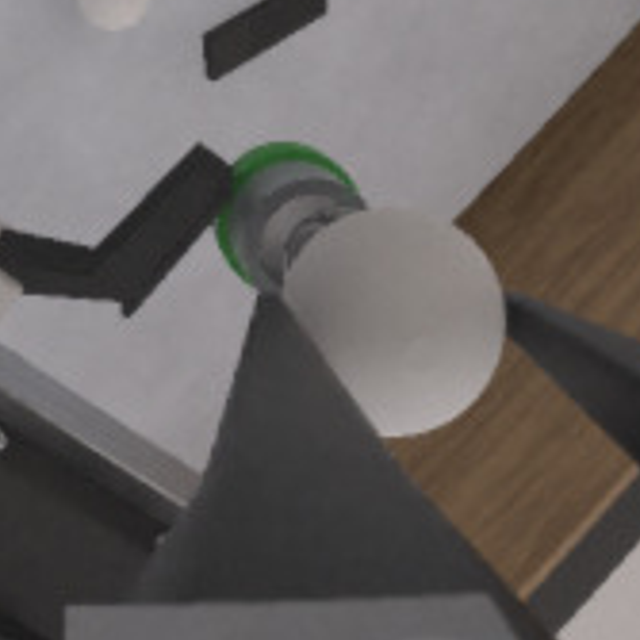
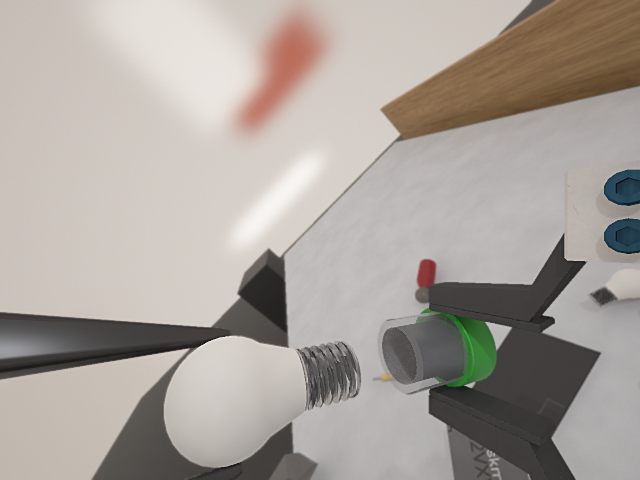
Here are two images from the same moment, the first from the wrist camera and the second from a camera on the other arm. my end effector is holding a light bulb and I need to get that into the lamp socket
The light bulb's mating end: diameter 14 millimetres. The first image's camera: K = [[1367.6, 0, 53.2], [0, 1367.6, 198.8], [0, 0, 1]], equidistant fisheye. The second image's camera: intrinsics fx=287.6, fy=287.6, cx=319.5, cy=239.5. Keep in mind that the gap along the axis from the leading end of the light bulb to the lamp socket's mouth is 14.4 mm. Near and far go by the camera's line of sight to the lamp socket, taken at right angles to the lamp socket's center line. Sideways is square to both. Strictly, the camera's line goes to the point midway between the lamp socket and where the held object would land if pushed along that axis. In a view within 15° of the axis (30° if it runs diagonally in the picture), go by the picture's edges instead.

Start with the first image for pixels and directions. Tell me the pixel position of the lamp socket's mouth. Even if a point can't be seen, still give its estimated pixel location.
(311, 247)
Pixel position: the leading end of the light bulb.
(334, 258)
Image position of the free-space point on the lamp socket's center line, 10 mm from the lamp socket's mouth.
(326, 264)
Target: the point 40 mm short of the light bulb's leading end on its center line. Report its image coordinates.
(417, 351)
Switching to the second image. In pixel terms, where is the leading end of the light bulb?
(348, 367)
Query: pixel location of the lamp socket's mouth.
(397, 355)
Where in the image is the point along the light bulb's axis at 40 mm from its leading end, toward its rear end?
(172, 408)
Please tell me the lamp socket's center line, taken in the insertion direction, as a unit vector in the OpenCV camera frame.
[0.92, -0.03, 0.39]
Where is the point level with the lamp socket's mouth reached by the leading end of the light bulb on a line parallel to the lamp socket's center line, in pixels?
(394, 357)
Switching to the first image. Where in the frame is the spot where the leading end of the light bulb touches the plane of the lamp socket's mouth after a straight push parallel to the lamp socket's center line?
(312, 233)
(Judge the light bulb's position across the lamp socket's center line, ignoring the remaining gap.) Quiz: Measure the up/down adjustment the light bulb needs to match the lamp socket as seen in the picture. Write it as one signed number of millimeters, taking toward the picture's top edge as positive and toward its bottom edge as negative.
-2 mm
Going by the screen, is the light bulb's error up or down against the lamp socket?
The error is up on the screen.
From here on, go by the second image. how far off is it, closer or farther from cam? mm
farther, 2 mm
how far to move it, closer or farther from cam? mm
closer, 2 mm
